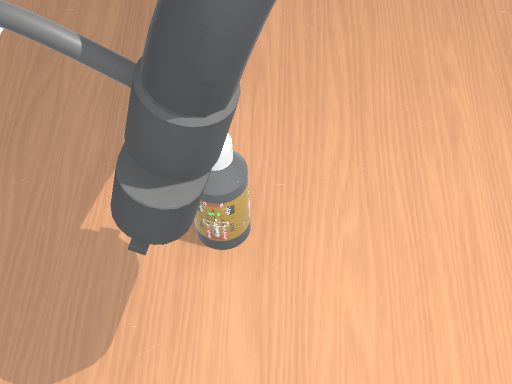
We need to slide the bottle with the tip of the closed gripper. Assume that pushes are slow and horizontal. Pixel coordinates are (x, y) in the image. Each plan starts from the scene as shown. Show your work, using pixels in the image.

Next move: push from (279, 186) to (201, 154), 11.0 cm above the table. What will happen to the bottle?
Center of mass: (219, 193)
The push is 11.0 cm up, and the edge of the base is 2.5 cm past the center of mass.
Tipping takes table friction over about 0.2, and most tables have more.
Answer: It starts to tip over.

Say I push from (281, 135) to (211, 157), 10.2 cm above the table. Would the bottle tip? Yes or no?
Center of mass: (219, 193)
The push is 10.2 cm up, and the edge of the base is 2.5 cm past the center of mass.
Tipping takes table friction over about 0.2, and most tables have more.
Answer: Yes
